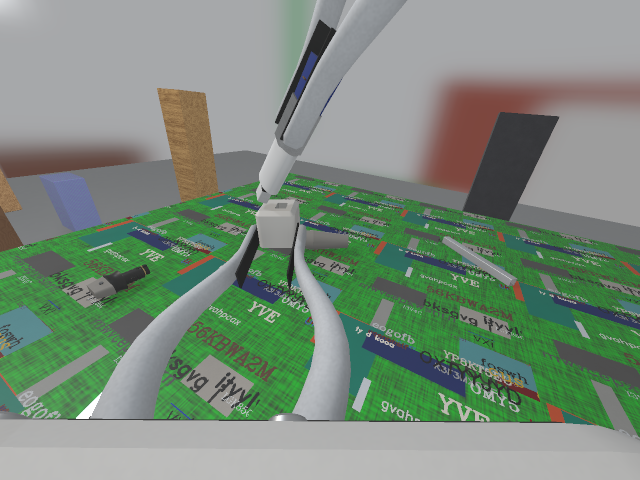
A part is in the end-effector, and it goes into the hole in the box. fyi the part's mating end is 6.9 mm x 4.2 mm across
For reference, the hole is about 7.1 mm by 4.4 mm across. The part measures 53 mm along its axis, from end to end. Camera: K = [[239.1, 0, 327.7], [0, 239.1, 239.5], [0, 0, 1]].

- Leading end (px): (261,197)
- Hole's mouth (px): (281,205)
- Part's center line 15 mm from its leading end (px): (275,168)
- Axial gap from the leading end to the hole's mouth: 3 mm
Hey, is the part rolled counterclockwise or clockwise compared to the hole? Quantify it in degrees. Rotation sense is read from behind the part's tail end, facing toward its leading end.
Can't tell exactly from this view: probably between 12 degrees counterclockwise and 40 degrees counterclockwise. I'd look again from closer, or from another side.
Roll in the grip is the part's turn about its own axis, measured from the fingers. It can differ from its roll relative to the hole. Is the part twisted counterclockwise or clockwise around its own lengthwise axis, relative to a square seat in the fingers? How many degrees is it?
Can't tell exactly from this view: probably between 6 degrees clockwise and 22 degrees counterclockwise. I'd look again from closer, or from another side.
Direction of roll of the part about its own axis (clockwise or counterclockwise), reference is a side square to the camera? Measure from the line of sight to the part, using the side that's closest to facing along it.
Counterclockwise
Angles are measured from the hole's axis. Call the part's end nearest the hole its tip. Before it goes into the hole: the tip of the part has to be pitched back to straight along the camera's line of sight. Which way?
Toward the lens
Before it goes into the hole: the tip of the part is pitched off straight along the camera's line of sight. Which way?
Away from the lens
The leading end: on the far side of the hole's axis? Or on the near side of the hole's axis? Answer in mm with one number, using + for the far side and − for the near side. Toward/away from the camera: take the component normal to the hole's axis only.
2
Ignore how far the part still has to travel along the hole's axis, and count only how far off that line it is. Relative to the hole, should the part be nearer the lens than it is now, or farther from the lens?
Nearer
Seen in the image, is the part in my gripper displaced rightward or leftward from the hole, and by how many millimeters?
Leftward, 8 mm
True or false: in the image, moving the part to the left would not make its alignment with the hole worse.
False
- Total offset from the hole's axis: 8 mm
